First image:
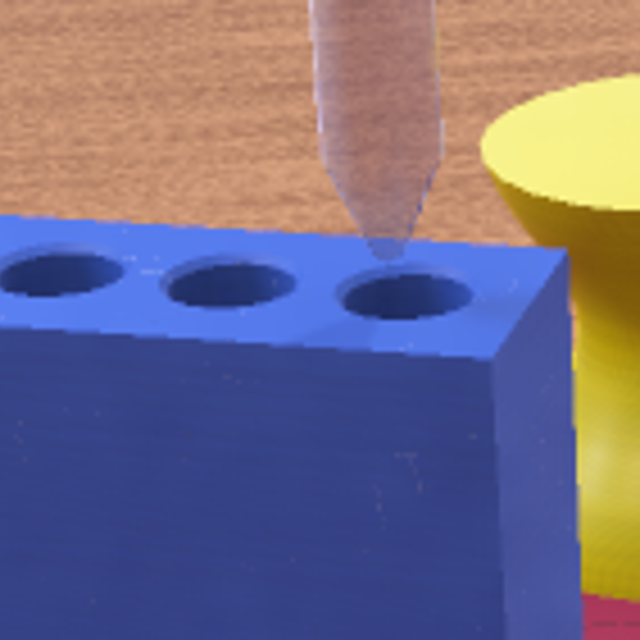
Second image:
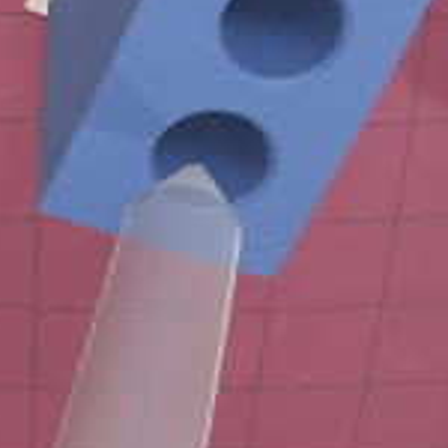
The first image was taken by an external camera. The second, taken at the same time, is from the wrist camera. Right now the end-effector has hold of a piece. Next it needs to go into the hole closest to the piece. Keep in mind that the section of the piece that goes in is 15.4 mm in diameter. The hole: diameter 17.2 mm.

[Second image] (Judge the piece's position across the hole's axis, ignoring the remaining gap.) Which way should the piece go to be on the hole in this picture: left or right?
right
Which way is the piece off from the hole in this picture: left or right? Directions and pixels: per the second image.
left
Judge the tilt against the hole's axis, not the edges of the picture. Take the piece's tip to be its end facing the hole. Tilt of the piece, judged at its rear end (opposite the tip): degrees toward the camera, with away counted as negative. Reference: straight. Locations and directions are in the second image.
2°
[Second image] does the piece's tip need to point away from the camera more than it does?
no
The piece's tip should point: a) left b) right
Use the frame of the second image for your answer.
a
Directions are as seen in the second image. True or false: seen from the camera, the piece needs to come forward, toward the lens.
False
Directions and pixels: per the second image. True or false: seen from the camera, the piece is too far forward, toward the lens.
True
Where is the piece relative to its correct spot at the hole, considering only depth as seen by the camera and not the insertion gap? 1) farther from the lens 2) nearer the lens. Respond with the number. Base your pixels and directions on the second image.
2
